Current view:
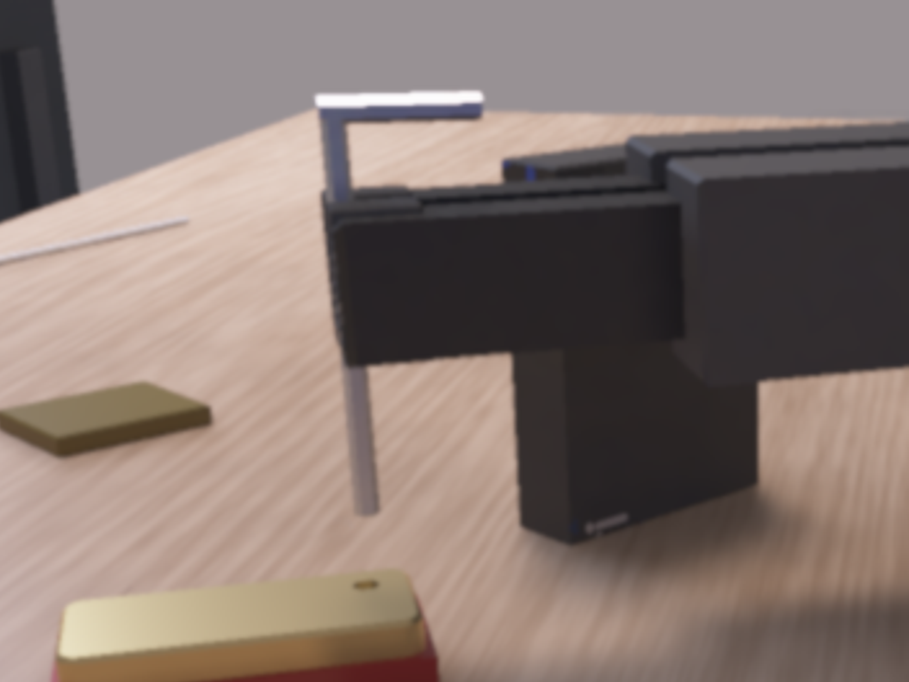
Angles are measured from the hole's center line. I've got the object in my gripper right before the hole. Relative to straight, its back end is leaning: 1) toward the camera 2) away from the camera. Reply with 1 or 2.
2

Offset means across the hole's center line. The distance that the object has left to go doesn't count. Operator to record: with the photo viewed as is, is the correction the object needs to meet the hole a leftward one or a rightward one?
Leftward

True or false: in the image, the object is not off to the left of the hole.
True

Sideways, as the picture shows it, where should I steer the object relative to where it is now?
Further left
